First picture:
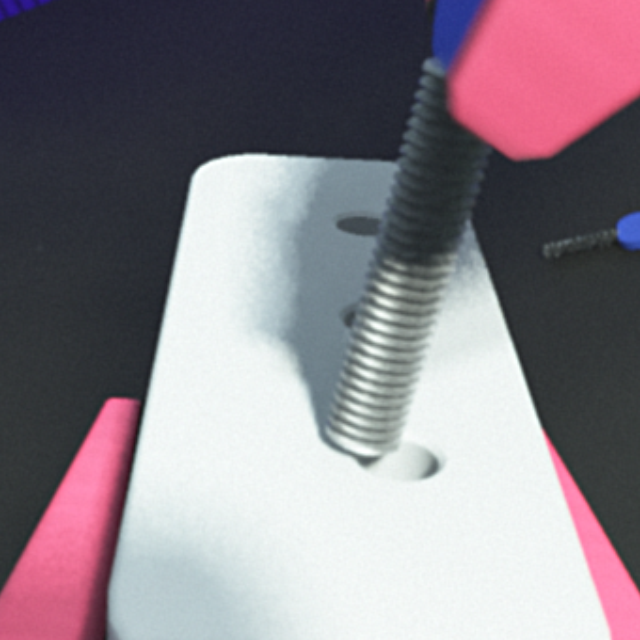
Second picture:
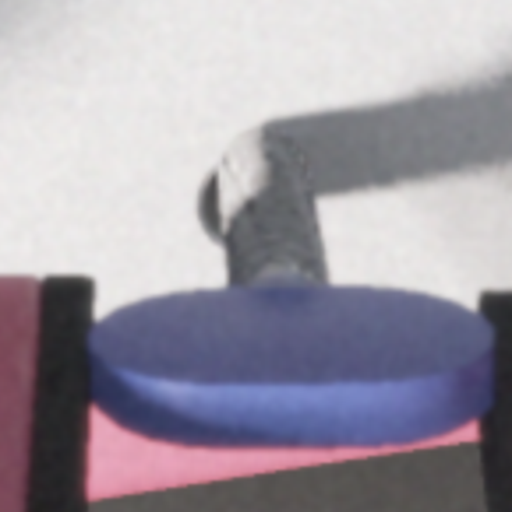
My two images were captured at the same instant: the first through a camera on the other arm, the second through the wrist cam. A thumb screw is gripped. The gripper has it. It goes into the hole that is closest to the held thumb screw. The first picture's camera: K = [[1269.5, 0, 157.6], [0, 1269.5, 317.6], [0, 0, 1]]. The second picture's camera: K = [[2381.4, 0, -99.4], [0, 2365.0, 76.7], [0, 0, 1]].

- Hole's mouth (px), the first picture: (397, 454)
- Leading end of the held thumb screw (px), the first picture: (362, 436)
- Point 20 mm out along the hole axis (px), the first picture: (435, 149)
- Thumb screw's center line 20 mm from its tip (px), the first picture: (449, 135)
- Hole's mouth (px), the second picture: (250, 205)
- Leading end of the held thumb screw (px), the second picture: (263, 167)
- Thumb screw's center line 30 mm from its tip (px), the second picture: (289, 369)
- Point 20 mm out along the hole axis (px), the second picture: (251, 270)
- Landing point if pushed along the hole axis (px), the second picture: (263, 165)
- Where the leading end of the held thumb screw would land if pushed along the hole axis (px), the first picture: (361, 445)
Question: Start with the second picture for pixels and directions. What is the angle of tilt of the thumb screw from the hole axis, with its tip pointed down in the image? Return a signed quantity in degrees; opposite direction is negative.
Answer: -8.9
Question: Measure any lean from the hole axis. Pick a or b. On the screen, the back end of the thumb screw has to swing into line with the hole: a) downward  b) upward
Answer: b
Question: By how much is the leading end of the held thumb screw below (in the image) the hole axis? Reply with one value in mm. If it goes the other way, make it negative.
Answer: -2.3
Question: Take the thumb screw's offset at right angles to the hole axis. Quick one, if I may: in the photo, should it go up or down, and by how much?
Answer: Down, 2.3 mm
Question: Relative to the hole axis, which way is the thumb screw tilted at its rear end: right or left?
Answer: Right
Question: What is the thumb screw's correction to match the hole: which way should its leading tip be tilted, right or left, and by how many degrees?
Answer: Right, 1.8 degrees
